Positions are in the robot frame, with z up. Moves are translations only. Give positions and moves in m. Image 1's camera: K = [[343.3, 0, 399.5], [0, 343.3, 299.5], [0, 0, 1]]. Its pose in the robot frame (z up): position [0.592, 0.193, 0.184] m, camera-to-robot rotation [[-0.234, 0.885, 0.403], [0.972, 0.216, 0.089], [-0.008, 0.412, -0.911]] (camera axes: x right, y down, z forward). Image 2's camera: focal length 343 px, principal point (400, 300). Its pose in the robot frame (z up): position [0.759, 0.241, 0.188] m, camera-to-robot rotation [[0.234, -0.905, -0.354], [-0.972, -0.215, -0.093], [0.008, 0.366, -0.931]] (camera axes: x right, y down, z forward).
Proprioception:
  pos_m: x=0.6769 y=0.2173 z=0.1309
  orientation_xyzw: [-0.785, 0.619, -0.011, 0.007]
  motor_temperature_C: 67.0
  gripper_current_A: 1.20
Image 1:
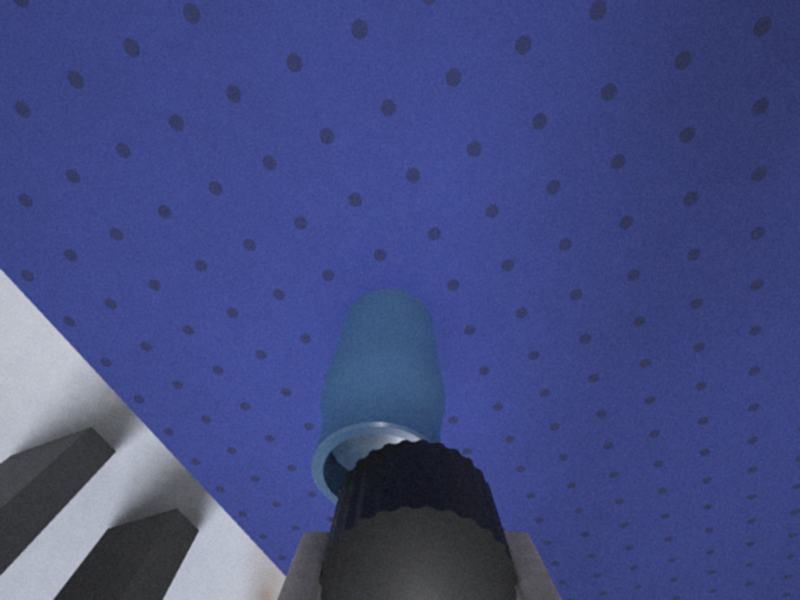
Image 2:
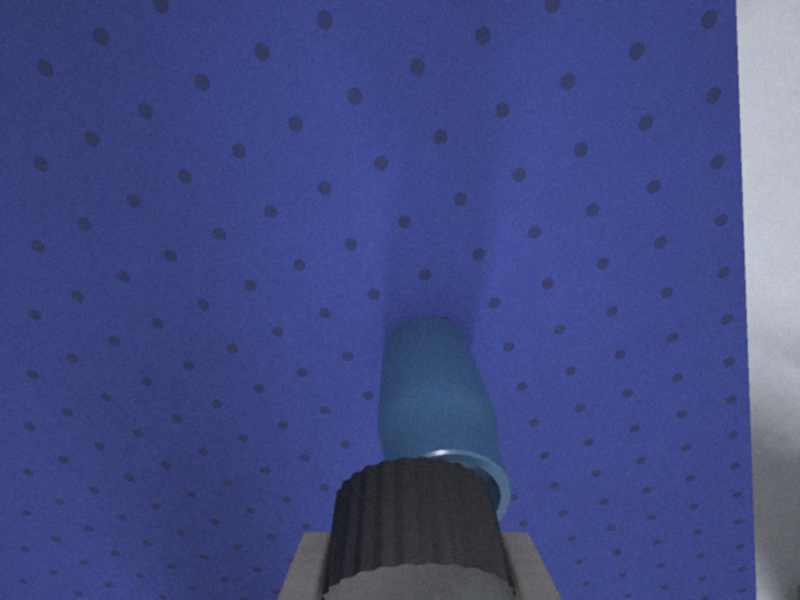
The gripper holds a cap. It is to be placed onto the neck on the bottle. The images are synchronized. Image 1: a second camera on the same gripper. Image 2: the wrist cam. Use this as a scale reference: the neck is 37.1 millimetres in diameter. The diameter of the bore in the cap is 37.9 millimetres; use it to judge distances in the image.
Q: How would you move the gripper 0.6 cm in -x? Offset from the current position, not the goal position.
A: x=-0.0060 y=0.0000 z=0.0000
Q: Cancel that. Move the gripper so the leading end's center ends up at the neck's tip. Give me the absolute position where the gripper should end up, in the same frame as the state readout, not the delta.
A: x=0.6735 y=0.2059 z=0.1258
